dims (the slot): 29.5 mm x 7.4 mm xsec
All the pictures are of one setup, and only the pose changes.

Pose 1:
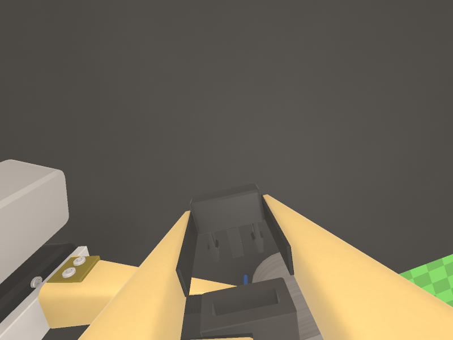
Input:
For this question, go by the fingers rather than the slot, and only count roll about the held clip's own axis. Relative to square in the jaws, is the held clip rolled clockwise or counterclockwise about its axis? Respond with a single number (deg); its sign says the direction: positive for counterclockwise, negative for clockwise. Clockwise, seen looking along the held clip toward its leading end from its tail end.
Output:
0.0

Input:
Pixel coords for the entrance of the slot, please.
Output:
(245, 301)

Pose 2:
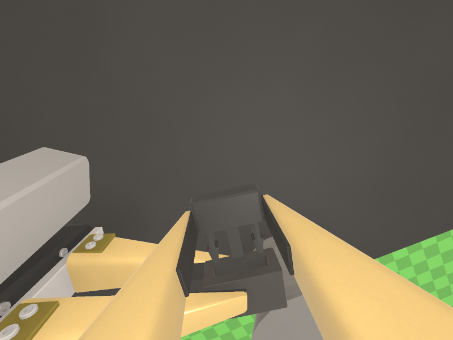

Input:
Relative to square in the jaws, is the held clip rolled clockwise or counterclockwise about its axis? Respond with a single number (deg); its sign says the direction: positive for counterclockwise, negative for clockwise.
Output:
0.0

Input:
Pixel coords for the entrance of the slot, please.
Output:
(240, 265)

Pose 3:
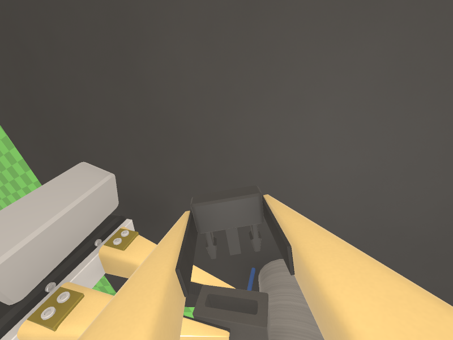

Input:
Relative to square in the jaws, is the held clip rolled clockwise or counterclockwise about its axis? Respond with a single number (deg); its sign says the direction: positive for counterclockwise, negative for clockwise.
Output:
-0.2

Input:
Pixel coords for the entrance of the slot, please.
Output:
(230, 303)

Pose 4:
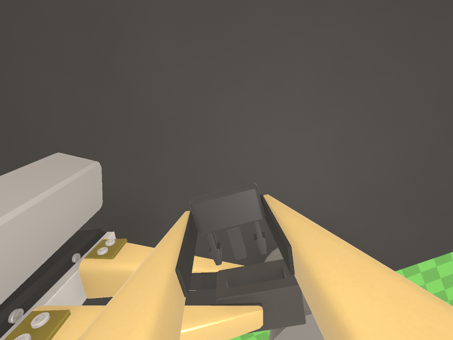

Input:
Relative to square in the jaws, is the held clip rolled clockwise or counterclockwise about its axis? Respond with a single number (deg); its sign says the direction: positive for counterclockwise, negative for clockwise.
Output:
-1.8

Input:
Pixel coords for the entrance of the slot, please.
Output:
(255, 277)

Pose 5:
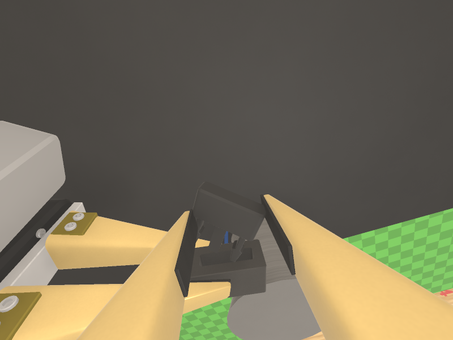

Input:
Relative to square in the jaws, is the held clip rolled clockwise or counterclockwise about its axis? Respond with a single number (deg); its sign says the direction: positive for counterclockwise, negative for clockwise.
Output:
-22.6

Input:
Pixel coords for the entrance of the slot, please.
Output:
(226, 256)

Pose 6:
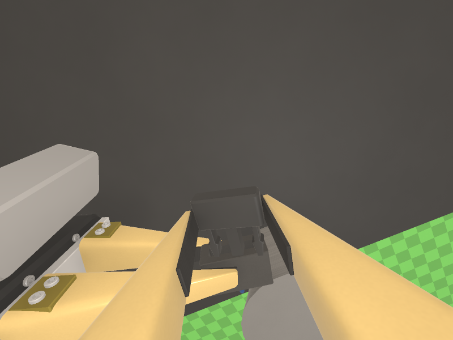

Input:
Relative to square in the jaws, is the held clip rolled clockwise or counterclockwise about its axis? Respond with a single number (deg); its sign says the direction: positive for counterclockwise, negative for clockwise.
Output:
-14.3

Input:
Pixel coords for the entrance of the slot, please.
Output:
(232, 247)
